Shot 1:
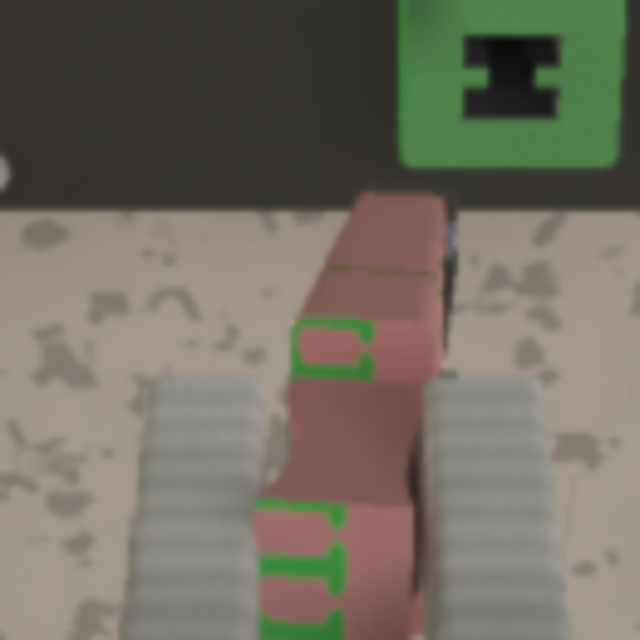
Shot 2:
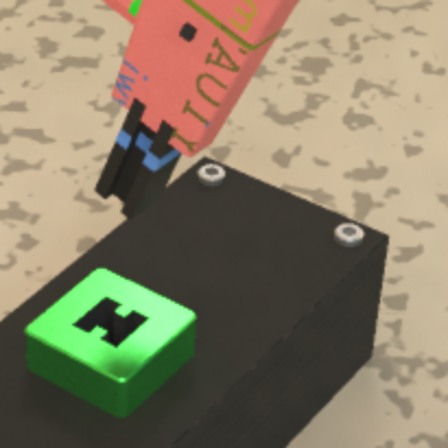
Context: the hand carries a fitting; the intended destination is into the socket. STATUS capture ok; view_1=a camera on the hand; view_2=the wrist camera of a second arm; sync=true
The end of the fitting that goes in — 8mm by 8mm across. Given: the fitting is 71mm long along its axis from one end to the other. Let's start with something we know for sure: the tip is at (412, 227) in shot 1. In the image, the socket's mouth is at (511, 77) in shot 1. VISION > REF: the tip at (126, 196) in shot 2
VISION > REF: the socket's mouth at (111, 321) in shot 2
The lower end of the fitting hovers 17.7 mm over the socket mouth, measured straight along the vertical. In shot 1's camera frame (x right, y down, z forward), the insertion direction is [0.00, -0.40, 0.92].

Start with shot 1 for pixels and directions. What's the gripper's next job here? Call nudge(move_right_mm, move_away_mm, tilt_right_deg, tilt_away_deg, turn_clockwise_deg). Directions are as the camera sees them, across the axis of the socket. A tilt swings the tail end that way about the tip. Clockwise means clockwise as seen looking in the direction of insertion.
nudge(10.2, -3.4, 4, 19, 0)
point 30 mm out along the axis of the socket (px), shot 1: (537, 272)
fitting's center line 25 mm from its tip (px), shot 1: (391, 326)
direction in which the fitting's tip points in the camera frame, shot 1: [0.09, -0.09, 0.99]
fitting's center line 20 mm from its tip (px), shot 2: (167, 106)
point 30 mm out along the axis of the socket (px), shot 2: (111, 173)
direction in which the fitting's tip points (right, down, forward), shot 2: [-0.31, 0.62, 0.72]
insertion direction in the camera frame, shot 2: [0.00, 0.74, 0.67]
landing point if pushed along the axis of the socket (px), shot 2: (125, 280)
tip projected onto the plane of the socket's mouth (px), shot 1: (407, 116)
